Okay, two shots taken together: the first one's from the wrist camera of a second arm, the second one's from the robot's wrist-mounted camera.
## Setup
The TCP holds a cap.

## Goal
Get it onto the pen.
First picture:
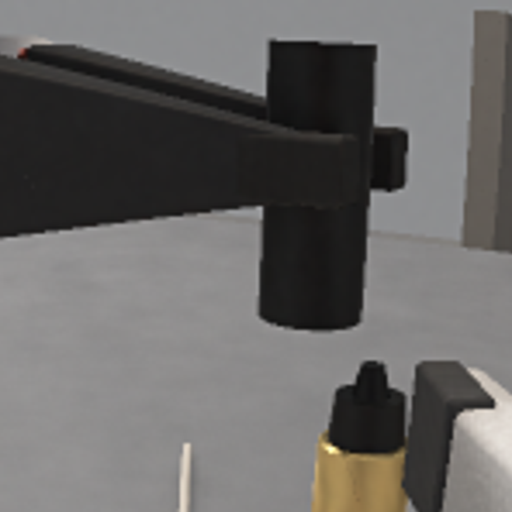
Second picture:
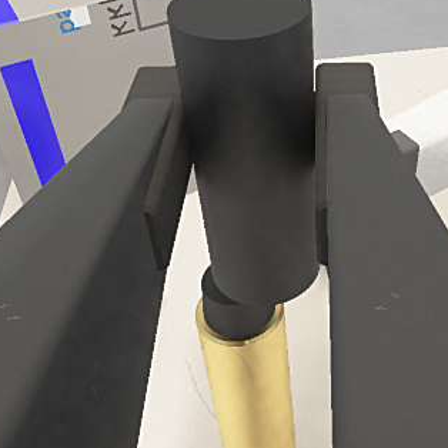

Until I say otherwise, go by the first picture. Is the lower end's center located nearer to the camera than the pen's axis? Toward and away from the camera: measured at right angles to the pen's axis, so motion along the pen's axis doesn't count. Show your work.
The first picture: lower end at [309, 318], pen at [373, 364]
The second picture: lower end at [266, 264], pen at [232, 257]
Let g be the gap along the axis, d the offset away from the first picture's camera, and s the offset to the right in the first picture
s ≈ -11.2 mm
In the first picture it looks 6.7 mm out along the axis: 0.96 g + 0.28 d + 0.01 s = 6.7
In the second picture it looks 5.2 mm across the axis (right is positive): -0.99 d - 0.12 s = 5.2
Solving: g = 8.2 mm, d = -3.9 mm
So: Yes
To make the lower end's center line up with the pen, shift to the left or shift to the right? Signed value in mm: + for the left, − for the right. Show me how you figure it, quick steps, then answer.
Lower end at [309, 318], pen at [373, 364]
Gap along the axis ≈ 8.2 mm
Pushed straight on, it lands at [306, 365]
Its miss has a component of 66.7 px to the left
Scale that way ≈ 5.98 px/mm
Offset = 66.7 / 5.98 = 11.2 mm
So: -11.2
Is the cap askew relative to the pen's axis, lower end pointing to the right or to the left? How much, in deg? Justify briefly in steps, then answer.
Lower end at [309, 318]
30 mm back along its center line: [319, 134]
If it were straight, that would be at [319, 134]
The difference has a component of 0.0 px to the right
At about 6.32 px/mm, that's 0.0 / 6.32 = 0.0 mm
Its tail end leans asin(0.0 / 30) = 0° that way
So: 0°
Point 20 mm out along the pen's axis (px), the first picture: [382, 247]
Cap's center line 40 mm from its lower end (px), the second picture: [243, 39]
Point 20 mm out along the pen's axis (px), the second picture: [219, 170]
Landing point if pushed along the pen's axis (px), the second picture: [270, 298]
